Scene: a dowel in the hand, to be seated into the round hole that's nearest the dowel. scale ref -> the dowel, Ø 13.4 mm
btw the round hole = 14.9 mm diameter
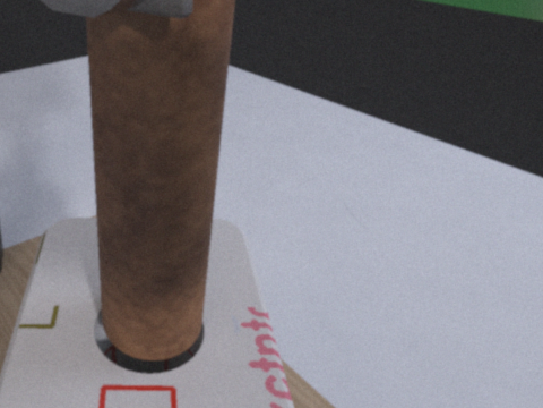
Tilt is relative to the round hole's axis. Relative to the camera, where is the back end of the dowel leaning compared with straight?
Toward the camera
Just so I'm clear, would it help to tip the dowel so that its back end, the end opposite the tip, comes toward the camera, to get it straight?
No
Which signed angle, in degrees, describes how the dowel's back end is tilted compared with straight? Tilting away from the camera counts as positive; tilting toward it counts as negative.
-5°
